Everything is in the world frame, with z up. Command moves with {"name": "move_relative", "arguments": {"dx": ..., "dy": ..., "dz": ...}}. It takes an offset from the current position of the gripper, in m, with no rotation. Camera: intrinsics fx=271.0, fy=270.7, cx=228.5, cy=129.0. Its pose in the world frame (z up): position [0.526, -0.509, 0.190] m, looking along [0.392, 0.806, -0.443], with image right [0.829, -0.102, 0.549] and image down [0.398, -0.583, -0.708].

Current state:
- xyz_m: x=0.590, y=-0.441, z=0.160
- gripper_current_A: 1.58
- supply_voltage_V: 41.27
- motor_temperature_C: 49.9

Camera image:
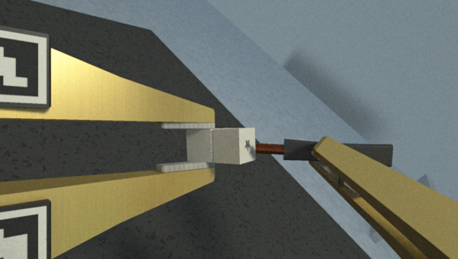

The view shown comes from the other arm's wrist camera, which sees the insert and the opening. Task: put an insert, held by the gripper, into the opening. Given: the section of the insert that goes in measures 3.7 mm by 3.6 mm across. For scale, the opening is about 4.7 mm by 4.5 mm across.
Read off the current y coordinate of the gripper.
-0.441
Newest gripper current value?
1.58 A
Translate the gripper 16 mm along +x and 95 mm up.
{"name": "move_relative", "arguments": {"dx": 0.016, "dy": 0.000, "dz": 0.095}}
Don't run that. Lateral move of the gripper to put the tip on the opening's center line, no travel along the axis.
{"name": "move_relative", "arguments": {"dx": -0.002, "dy": -0.001, "dz": 0.001}}
